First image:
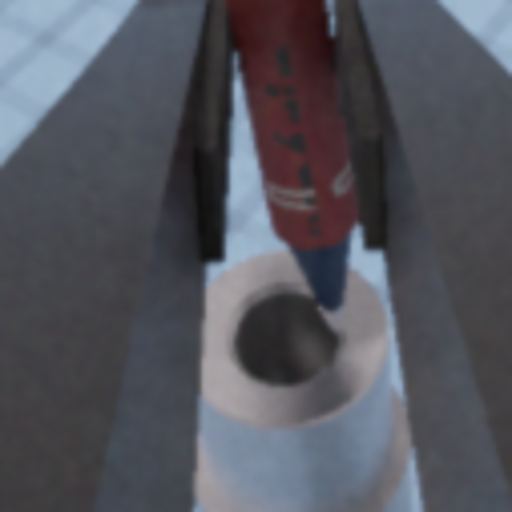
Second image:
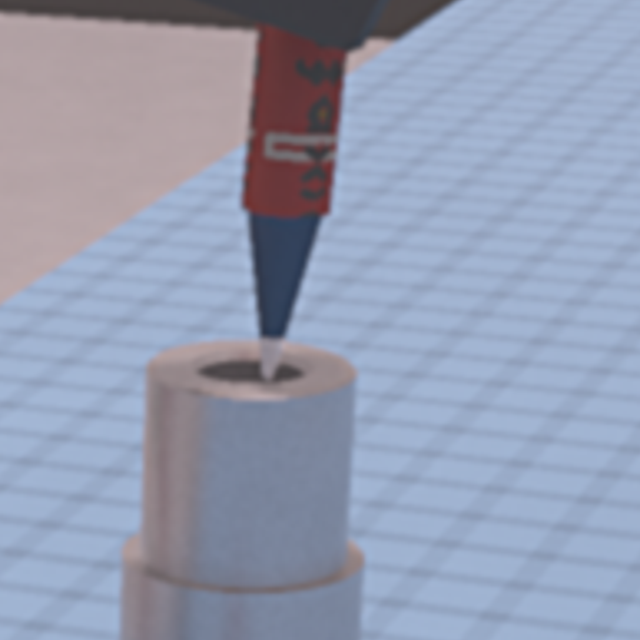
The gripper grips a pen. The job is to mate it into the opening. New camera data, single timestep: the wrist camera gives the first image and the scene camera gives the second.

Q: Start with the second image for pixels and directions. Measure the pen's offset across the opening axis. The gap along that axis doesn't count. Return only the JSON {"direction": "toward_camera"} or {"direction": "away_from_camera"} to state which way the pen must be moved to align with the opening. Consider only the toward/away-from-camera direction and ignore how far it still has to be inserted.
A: {"direction": "away_from_camera"}

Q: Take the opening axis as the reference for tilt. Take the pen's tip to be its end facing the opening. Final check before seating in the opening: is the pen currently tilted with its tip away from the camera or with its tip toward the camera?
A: It is tilted with its tip 5.5° toward the camera.

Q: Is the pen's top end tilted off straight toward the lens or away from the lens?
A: Away from the lens, 5.5 degrees.

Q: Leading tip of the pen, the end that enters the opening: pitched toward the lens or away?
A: Toward the lens

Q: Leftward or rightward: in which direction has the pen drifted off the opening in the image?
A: Rightward

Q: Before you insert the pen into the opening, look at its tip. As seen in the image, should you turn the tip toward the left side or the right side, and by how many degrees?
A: The right side, 3.2 degrees
